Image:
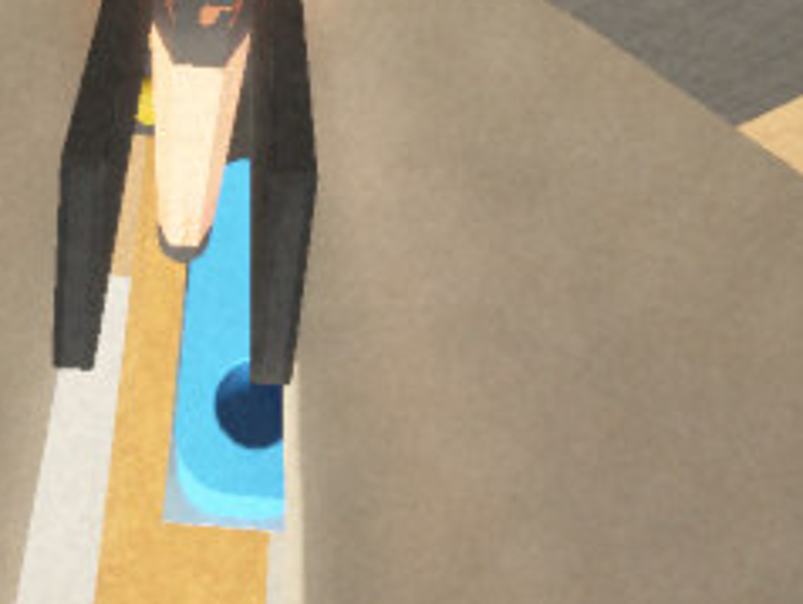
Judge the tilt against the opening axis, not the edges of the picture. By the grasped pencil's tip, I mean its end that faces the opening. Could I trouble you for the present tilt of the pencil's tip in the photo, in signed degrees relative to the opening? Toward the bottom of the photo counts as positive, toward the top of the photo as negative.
-4.6°
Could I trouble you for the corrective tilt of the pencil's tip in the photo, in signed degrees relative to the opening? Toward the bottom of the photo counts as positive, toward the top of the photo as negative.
+4.6°
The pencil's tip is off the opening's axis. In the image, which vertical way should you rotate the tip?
Down
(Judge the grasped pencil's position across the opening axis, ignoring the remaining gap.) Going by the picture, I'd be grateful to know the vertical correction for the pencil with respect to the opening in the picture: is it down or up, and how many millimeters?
Down, 16.2 mm
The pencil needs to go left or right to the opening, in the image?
Right
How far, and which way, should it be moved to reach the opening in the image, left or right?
12.5 mm right
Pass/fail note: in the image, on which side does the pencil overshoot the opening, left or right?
Left
